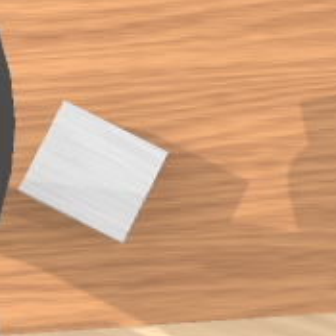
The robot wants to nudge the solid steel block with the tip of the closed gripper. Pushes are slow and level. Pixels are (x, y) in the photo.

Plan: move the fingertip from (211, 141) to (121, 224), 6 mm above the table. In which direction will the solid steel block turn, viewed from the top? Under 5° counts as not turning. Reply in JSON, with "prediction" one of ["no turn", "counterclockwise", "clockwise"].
{"prediction": "clockwise"}
